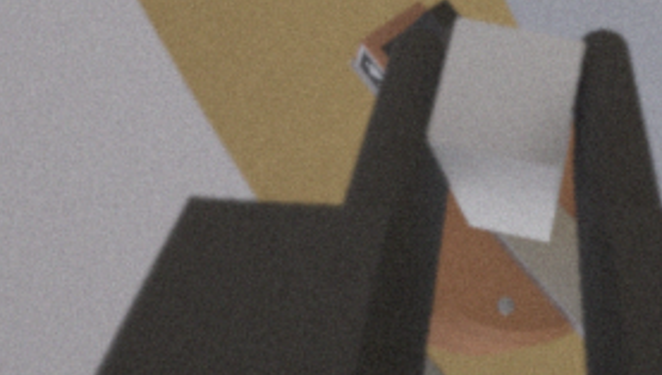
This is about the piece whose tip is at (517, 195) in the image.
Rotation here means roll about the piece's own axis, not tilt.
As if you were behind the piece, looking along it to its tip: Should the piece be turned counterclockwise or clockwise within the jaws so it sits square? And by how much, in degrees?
counterclockwise, 12°
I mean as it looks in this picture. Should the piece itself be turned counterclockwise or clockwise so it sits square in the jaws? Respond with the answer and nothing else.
counterclockwise
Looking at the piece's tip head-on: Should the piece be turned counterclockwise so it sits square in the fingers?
no
